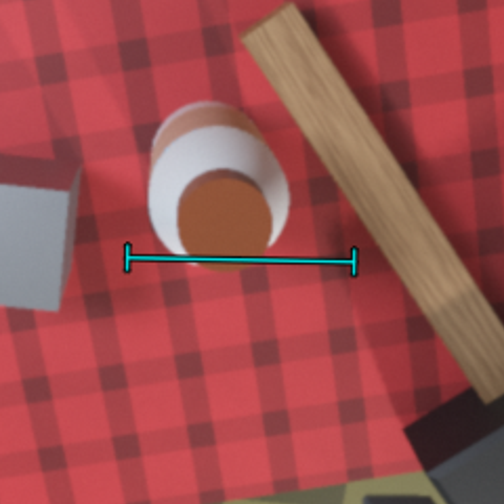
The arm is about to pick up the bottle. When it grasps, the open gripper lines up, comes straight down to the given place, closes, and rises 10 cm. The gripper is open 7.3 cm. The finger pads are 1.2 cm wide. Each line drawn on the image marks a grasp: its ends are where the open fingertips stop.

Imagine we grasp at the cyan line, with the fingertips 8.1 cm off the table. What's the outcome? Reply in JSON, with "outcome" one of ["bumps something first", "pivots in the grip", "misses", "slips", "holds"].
{"outcome": "slips"}
